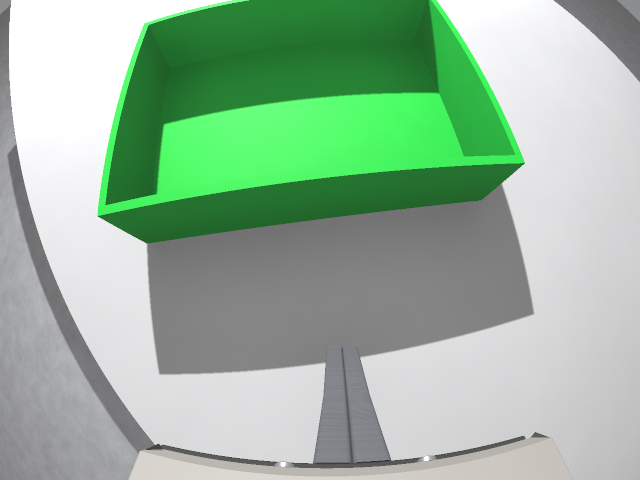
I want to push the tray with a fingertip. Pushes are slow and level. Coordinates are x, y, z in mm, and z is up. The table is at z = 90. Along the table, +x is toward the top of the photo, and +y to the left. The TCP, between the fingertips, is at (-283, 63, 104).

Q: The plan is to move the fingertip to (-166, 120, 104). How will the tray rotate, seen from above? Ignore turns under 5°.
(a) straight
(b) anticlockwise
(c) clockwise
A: c
